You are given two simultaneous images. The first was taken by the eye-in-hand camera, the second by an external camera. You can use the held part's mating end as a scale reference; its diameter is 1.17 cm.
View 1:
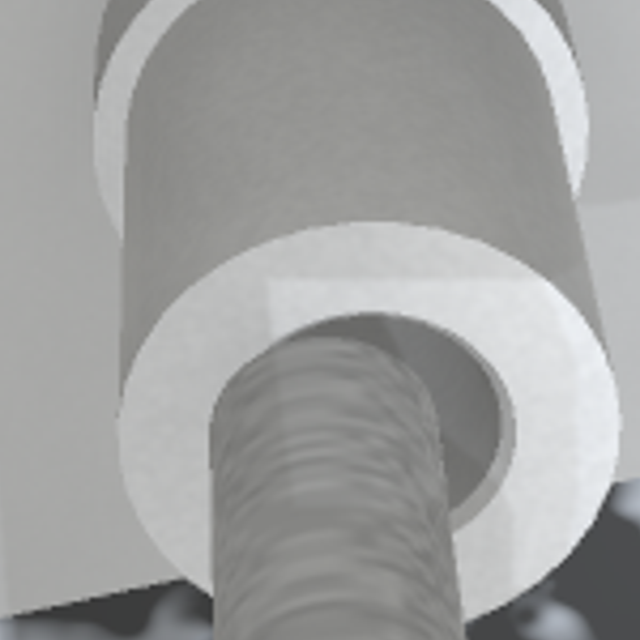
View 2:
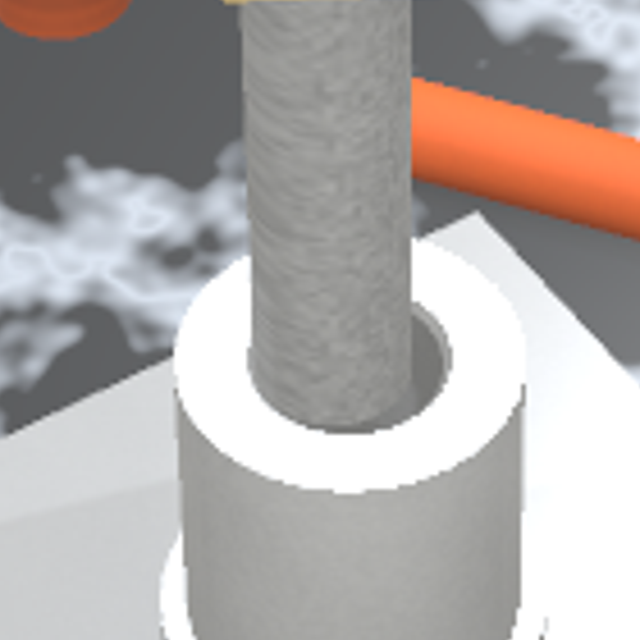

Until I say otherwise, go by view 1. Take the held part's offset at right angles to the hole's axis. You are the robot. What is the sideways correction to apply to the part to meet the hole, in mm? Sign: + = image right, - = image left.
+2 mm
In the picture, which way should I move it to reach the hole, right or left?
right
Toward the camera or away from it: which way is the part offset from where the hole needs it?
Toward
